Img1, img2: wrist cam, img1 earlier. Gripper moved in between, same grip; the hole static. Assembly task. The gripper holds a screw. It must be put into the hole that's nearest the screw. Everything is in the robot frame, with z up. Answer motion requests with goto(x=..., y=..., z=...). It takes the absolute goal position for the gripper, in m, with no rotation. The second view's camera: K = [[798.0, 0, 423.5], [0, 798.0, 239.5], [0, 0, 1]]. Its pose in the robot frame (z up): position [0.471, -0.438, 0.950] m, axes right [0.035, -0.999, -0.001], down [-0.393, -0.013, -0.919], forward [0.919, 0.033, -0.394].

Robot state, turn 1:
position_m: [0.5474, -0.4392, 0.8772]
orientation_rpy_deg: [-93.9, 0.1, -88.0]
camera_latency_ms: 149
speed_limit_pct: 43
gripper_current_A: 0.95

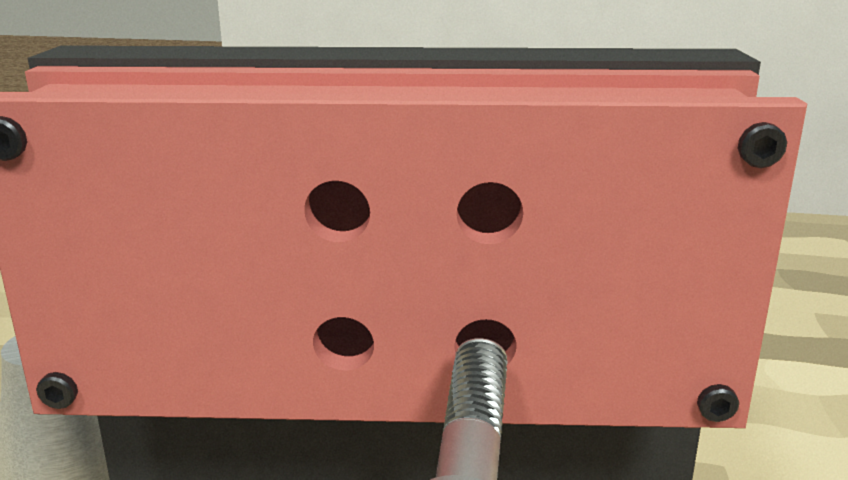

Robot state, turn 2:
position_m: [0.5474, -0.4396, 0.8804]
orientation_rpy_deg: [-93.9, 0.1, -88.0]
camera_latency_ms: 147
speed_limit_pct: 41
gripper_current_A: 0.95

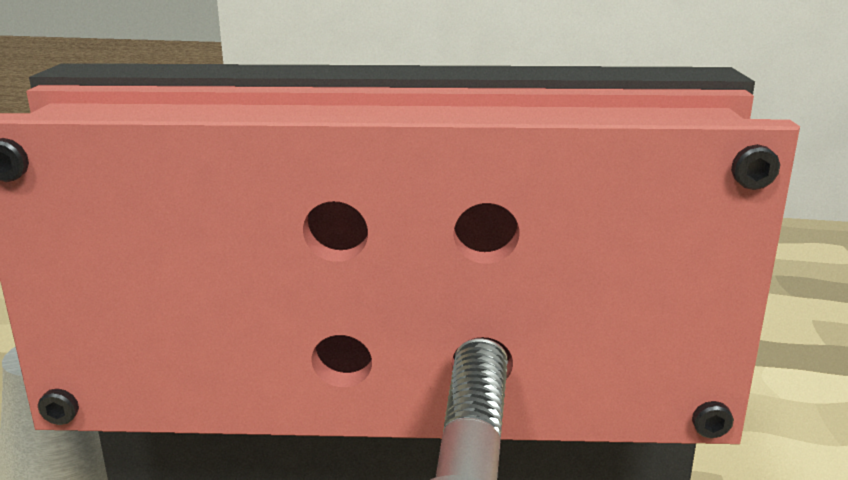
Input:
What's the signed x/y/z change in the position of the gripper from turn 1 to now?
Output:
[0.0000, -0.0004, 0.0032]

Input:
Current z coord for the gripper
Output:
0.8804
